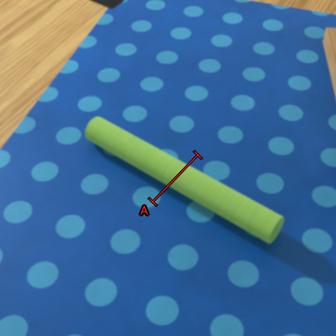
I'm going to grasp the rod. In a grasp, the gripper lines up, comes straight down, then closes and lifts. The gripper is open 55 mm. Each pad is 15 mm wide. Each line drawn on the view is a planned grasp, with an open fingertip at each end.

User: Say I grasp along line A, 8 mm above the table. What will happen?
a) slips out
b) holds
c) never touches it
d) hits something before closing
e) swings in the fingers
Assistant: b
